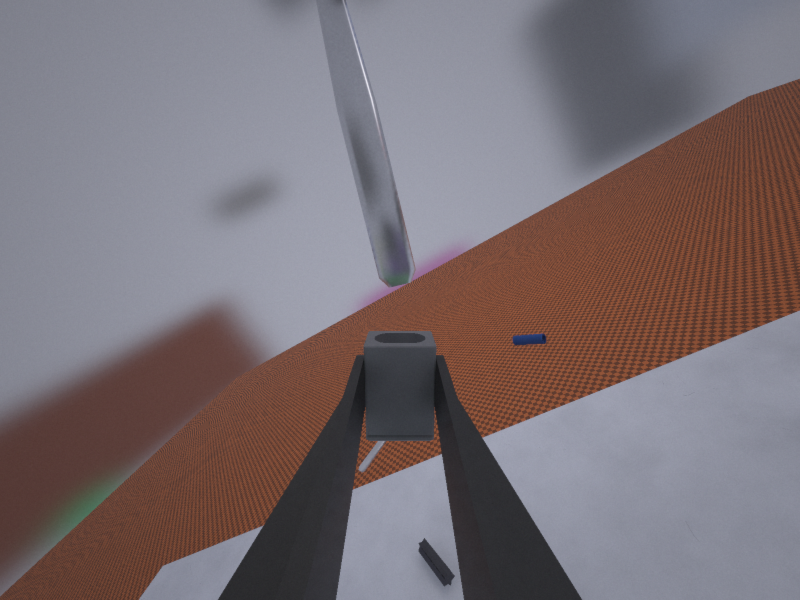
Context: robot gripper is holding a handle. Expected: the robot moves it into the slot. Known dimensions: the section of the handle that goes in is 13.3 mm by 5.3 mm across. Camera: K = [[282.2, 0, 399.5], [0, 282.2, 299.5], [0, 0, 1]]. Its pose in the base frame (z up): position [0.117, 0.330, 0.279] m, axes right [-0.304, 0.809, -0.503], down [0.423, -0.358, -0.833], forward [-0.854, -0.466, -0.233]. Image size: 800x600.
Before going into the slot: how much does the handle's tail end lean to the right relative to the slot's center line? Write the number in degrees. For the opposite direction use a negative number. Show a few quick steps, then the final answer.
Leading end at (400, 284)
50 mm back along its center line: (364, 139)
If it were straight, that would be at (400, 128)
The difference has a component of 36.5 px to the left
At about 3.08 px/mm, that's 36.5 / 3.08 = 11.9 mm
Its tail end leans asin(11.9 / 50) = 14° that way, so its leading end points to the right
Final answer: -14
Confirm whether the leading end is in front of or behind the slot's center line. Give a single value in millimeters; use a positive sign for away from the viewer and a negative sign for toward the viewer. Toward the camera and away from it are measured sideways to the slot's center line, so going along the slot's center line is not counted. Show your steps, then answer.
Leading end at (400, 284), slot at (399, 337)
Gap along the axis ≈ 21.9 mm
Pushed straight in, it lands at (400, 343)
Its miss has a component of 6.2 px toward the viewer
Scale that way ≈ 0.91 px/mm
Offset = 6.2 / 0.91 = 6.8 mm
Final answer: -6.8
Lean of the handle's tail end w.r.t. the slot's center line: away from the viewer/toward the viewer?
Away
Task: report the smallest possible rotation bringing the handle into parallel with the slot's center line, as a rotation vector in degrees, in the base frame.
[-14, -1, -4]
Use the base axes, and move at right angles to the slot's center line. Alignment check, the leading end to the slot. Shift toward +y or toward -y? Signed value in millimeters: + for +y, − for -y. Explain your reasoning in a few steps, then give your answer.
Move to the right ≈ -0.1 mm, along [-0.30, 0.81, -0.50]
Move away from the viewer ≈ 6.8 mm, along [-0.92, -0.38, -0.06]
y: -0.1 × 0.81 + 6.8 × -0.38 = -2.7 mm
Final answer: -2.7
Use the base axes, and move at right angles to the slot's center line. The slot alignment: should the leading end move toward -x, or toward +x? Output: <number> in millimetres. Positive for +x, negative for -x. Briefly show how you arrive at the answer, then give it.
Move to the right ≈ -0.1 mm, along [-0.30, 0.81, -0.50]
Move away from the viewer ≈ 6.8 mm, along [-0.92, -0.38, -0.06]
x: -0.1 × -0.3 + 6.8 × -0.92 = -6.2 mm
Final answer: -6.2
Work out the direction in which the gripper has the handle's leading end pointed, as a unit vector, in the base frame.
[0.25, -0.20, -0.95]
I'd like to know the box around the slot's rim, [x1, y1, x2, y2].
[374, 332, 425, 343]
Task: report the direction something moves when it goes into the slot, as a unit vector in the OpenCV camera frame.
[0.00, 0.98, 0.20]
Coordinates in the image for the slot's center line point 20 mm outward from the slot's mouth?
(399, 287)
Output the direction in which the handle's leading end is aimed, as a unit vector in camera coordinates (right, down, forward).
[0.24, 0.97, 0.10]
